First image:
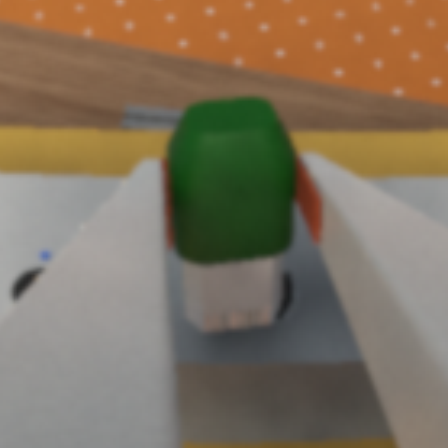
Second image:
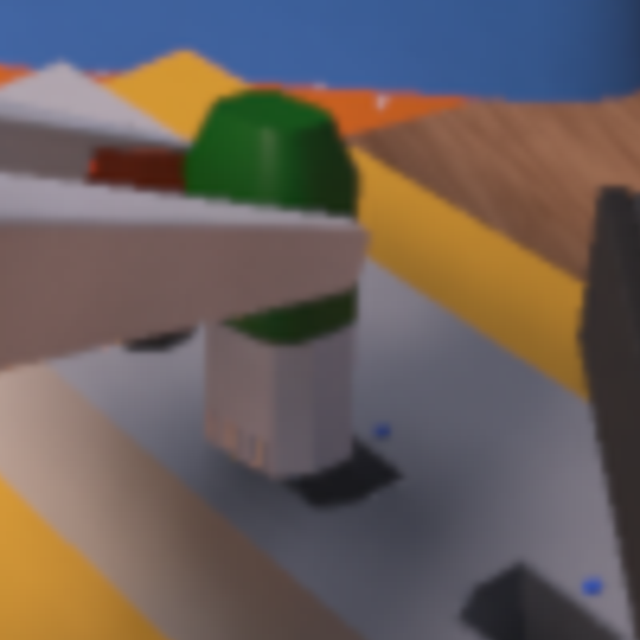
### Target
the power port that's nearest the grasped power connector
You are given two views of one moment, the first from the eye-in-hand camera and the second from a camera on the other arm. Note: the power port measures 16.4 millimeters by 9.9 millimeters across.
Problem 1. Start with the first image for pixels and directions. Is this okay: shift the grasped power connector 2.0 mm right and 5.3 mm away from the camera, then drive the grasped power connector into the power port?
No. Swing the grasped power connector's tail end 4° right and 10° towards the camera, pivoting on its leading end. Turn it 7° clockwise, as seen from its tail end. Then make that move, and slide it straight in.
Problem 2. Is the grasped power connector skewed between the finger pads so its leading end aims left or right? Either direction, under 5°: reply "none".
none
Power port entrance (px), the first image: (246, 296)
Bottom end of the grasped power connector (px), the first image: (232, 309)
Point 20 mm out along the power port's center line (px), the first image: (254, 222)
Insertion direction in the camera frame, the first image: [0.01, 0.81, 0.59]
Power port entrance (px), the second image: (325, 462)
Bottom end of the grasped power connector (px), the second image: (270, 446)
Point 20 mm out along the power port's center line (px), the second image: (305, 309)
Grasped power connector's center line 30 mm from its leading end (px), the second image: (271, 186)
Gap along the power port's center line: 3.3 mm
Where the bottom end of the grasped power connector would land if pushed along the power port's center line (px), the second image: (274, 470)
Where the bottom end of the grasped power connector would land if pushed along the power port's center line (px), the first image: (231, 320)
